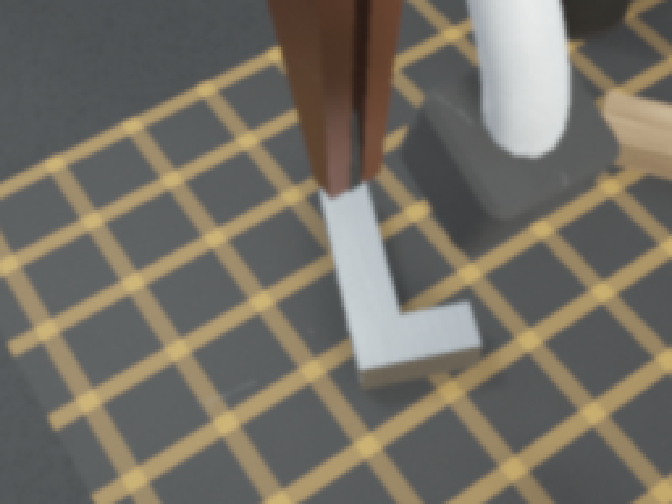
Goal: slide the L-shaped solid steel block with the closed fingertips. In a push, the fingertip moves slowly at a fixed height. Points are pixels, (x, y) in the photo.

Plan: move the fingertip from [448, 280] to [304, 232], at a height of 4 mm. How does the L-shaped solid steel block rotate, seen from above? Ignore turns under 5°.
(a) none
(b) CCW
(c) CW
b
